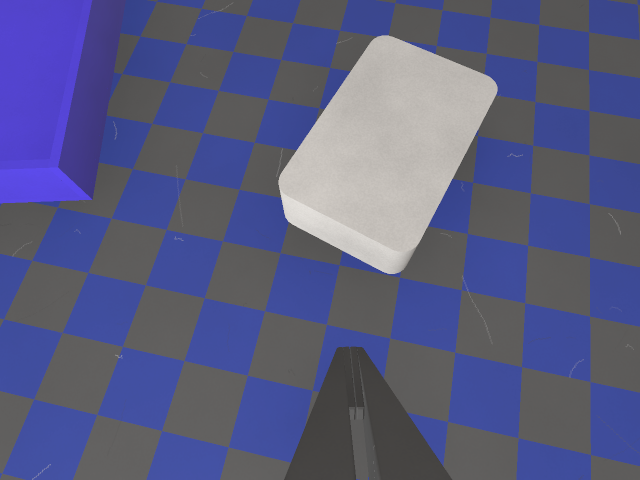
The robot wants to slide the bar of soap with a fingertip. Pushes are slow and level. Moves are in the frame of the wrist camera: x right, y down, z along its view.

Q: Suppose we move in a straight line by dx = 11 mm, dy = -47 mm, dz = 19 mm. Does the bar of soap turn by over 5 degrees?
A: No

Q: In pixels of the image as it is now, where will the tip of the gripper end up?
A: (372, 227)

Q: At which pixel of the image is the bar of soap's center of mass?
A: (388, 150)

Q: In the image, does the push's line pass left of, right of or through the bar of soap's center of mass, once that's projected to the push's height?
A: Through it
